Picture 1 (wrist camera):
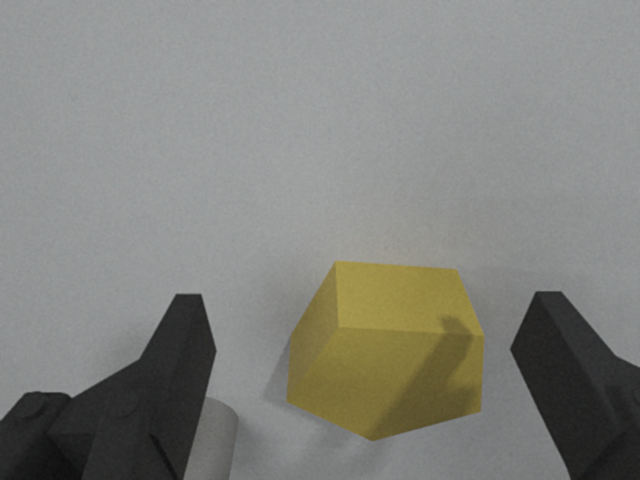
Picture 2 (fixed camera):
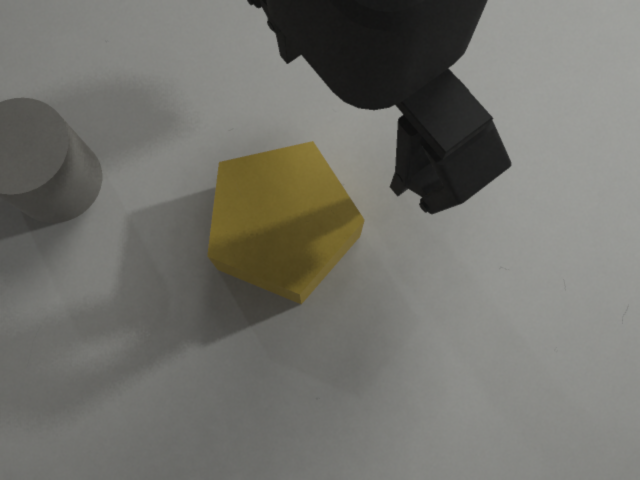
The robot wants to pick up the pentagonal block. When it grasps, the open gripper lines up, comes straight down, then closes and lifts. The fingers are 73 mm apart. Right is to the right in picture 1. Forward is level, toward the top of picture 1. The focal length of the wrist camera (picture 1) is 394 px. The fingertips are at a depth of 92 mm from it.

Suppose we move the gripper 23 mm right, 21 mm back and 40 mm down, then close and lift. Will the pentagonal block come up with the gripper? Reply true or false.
true

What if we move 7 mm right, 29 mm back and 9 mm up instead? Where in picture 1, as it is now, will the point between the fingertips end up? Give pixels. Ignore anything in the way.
(388, 423)

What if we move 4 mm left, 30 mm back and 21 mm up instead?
(348, 476)

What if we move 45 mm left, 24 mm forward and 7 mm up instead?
(132, 267)
